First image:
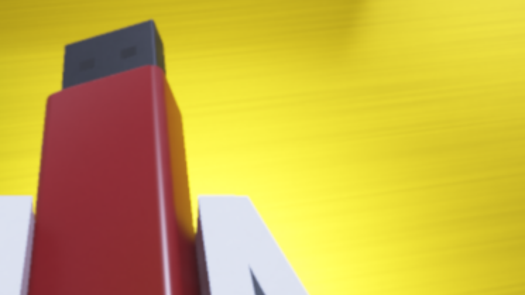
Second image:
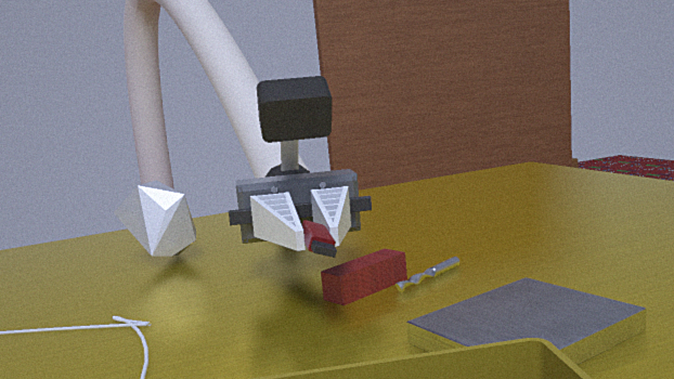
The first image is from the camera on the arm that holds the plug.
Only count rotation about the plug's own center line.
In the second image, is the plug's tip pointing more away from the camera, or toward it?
toward
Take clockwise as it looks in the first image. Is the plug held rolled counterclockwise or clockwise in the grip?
counterclockwise
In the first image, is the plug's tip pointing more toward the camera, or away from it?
away
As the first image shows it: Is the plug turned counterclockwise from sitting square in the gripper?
yes
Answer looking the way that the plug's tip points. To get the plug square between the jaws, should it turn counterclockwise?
no
